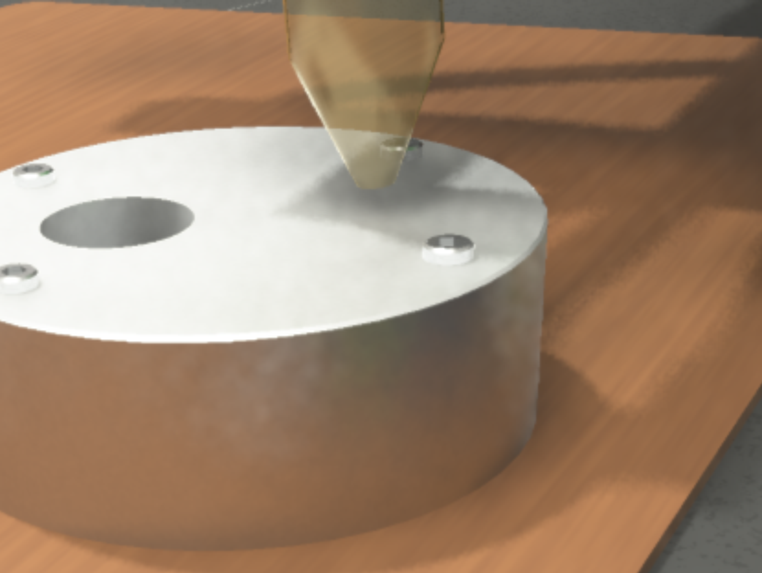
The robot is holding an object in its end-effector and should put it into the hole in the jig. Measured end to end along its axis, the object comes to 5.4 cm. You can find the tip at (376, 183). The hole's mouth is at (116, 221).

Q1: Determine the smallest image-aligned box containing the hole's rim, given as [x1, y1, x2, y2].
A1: [39, 196, 194, 248]
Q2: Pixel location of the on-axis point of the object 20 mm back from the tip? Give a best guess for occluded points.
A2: (364, 21)
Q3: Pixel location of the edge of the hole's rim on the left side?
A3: (39, 225)
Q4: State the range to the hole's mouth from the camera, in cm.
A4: 21.8 cm
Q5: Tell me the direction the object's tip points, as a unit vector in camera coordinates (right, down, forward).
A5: [0.15, 0.88, 0.44]
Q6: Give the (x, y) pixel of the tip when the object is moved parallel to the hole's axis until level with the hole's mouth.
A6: (375, 201)
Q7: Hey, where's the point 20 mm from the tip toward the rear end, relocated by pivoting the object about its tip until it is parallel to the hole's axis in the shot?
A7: (377, 22)
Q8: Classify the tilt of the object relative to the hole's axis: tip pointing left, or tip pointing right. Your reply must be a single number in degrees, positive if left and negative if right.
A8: -4
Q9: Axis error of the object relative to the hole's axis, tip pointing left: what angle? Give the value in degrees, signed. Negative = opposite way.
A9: -4
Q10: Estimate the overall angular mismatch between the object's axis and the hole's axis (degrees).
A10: 5°
